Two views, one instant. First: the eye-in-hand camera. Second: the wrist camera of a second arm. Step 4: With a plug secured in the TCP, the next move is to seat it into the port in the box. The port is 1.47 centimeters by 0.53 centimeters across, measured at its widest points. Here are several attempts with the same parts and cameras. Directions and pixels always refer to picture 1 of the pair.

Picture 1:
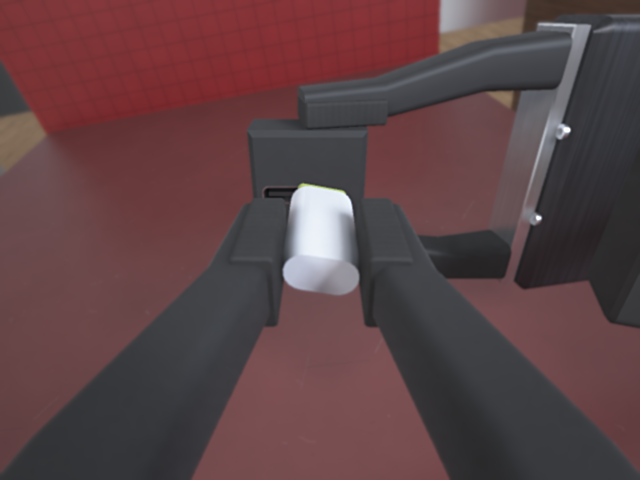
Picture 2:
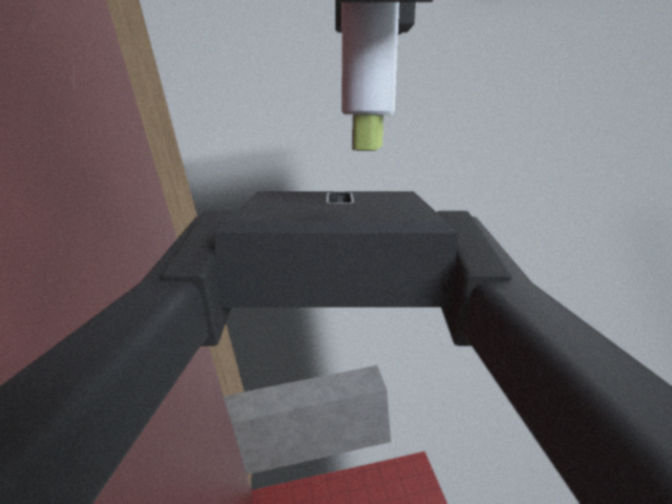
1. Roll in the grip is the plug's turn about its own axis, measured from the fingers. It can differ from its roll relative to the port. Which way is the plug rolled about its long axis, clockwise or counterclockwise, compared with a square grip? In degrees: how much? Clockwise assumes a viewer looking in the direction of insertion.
11.0 deg clockwise

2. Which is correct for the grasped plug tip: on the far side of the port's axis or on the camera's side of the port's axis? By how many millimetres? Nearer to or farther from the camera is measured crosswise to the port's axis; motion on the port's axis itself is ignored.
7 mm to the camera's side

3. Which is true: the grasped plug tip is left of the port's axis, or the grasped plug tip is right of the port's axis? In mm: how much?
11 mm right

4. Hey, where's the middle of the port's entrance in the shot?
x=286, y=195

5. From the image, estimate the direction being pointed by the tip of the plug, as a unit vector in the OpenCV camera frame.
[0.00, -0.50, 0.86]

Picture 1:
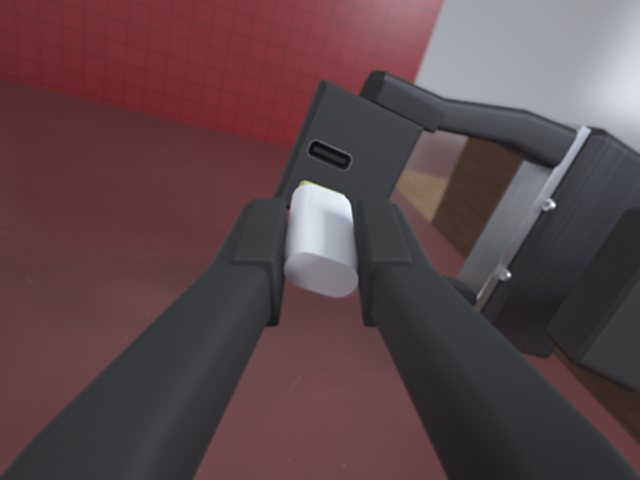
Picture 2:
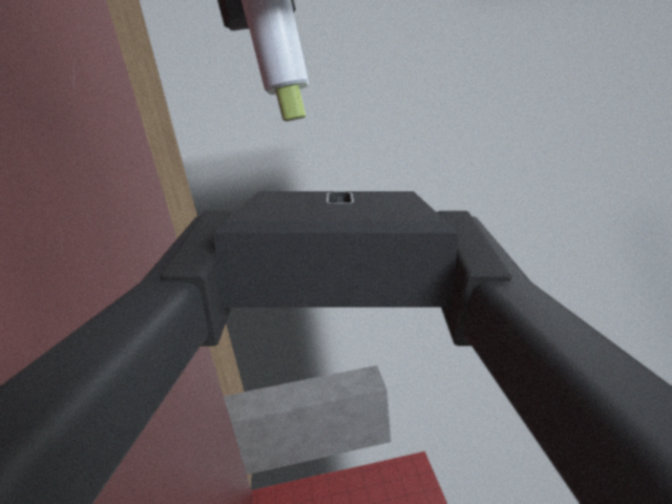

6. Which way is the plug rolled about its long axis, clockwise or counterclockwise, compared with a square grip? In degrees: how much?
21.5 deg clockwise

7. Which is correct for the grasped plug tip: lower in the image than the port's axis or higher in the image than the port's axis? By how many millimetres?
9 mm lower

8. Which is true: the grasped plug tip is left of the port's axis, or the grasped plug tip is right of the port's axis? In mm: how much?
4 mm left

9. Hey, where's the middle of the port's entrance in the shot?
x=329, y=155

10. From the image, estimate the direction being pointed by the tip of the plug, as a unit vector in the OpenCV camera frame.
[0.00, -0.50, 0.86]
